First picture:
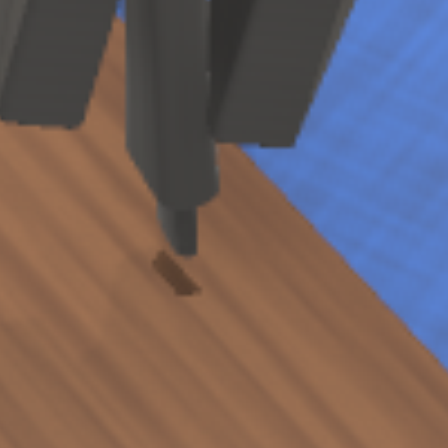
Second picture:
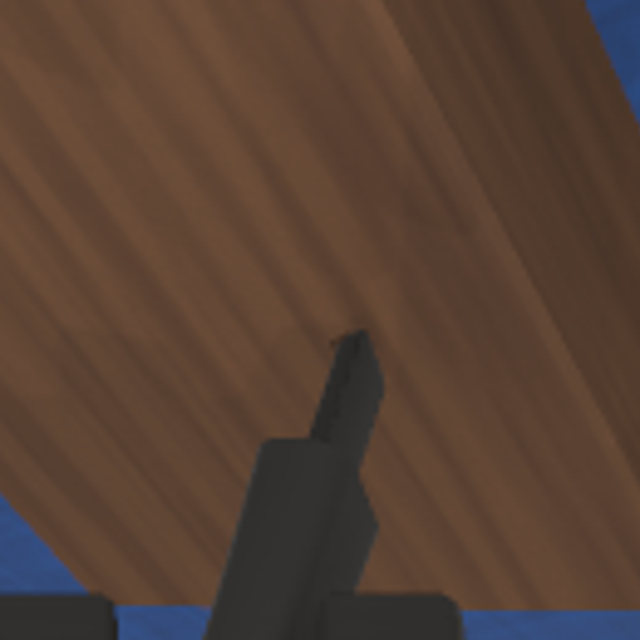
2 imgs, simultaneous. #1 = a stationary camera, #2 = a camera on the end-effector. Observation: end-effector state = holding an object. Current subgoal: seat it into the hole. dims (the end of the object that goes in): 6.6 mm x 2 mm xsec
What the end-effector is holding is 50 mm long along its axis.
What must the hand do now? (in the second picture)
Turn the object 9.9 deg counterclockwise, as seen from its rear end. Shift the object 3 mm away from the camera. Then slide it straight in.
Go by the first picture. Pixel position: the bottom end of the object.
x=176, y=239
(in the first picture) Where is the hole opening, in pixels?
x=173, y=275
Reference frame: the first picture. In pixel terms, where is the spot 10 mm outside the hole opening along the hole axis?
x=171, y=209
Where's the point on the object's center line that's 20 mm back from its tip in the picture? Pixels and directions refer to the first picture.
x=169, y=107
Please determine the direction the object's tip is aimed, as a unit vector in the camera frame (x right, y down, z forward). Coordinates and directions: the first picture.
[0.08, 0.73, 0.68]
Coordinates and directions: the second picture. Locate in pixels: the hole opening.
x=356, y=363
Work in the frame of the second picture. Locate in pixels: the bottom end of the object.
x=364, y=353
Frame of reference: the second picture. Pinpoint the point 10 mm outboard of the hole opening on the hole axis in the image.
x=318, y=479
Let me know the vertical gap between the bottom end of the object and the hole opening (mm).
1
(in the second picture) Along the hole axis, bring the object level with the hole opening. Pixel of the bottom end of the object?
x=369, y=337
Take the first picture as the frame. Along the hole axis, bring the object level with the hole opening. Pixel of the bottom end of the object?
x=176, y=248
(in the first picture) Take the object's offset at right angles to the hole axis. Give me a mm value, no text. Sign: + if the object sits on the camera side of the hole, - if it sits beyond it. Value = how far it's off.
-3
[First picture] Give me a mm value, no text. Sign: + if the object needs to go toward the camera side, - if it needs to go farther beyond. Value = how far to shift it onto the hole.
3
